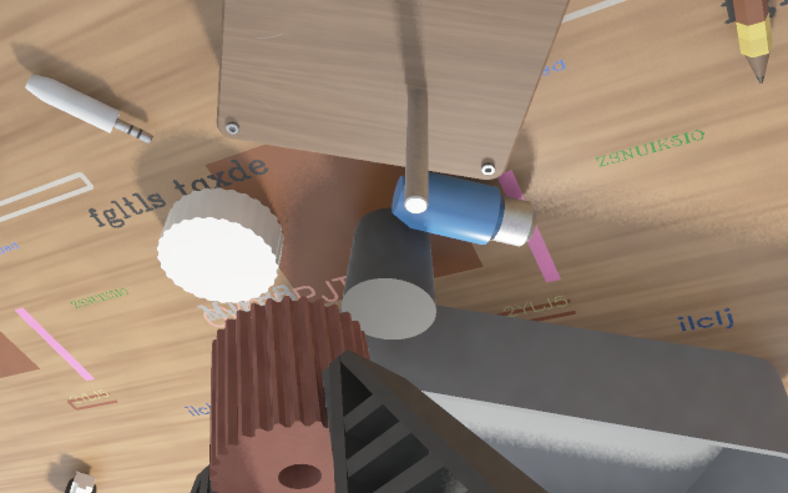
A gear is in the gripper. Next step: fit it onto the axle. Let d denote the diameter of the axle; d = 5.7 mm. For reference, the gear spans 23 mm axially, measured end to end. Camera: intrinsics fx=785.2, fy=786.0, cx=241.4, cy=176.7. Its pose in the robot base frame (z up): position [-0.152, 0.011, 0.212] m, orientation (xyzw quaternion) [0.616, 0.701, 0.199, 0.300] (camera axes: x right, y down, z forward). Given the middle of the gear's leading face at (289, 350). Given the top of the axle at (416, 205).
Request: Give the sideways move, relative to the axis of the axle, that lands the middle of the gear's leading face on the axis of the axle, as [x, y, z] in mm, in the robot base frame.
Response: [20.3, 24.8, 0.0]

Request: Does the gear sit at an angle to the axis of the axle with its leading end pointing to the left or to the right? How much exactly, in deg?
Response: 11.3° left

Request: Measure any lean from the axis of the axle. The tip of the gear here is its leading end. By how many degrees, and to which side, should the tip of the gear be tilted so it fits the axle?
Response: 11.3° to the right

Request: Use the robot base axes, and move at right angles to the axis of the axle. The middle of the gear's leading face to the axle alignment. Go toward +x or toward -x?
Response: +x

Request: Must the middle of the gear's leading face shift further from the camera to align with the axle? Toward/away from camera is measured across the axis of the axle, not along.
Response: yes

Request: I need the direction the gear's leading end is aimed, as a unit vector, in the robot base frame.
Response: [0.09, -0.19, -0.98]

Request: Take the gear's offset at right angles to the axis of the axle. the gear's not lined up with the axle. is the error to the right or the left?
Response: to the left

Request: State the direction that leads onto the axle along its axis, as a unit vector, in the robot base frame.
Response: [0.00, 0.00, -1.00]

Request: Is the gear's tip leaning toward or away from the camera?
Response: It's leaning away from the camera.

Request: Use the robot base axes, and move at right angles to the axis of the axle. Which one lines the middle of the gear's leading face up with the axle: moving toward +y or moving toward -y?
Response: +y

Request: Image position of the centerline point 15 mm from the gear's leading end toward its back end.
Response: (295, 427)

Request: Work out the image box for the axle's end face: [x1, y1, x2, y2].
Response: [404, 197, 428, 214]

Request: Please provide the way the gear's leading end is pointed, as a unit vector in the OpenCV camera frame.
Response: [-0.02, -0.60, 0.80]

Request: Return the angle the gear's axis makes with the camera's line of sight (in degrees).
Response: 49.5

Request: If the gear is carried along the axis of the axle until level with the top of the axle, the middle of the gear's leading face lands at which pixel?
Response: (325, 123)
